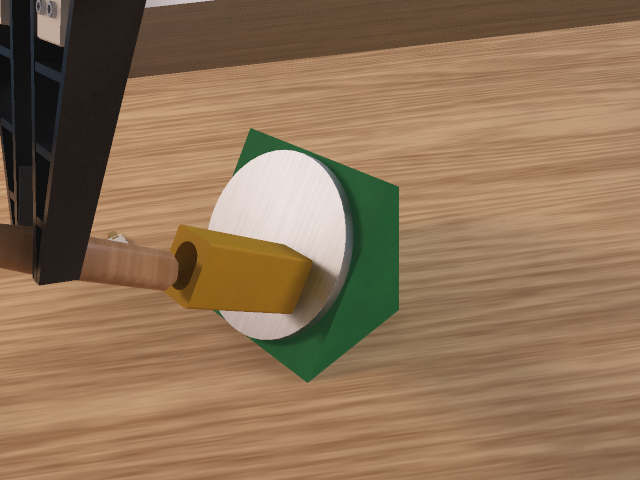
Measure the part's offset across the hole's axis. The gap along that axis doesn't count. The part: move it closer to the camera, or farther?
Closer

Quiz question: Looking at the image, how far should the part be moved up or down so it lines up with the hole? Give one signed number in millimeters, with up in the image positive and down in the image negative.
+3.2 mm

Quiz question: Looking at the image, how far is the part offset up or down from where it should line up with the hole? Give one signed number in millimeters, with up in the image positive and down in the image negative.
-3.2 mm

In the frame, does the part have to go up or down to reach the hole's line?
It has to go up in the frame.

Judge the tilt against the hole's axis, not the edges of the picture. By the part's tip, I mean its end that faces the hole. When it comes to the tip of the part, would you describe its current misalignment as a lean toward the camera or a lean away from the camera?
Toward

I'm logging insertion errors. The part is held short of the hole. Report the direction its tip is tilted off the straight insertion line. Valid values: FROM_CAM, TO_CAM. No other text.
TO_CAM

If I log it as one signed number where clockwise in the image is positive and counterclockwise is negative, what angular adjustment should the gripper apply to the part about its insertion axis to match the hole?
25°

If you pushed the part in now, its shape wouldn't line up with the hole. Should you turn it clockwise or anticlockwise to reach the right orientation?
Turn it clockwise.

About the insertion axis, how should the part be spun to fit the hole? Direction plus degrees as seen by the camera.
CW 25°

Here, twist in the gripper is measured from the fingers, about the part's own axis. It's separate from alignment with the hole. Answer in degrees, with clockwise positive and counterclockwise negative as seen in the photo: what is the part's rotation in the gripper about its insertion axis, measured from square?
-25°

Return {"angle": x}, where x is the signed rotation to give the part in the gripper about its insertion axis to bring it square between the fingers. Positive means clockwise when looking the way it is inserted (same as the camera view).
{"angle": 25}

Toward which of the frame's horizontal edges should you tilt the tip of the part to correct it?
Toward the top edge

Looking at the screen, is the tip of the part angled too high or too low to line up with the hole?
Too low

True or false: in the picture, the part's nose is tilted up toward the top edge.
False
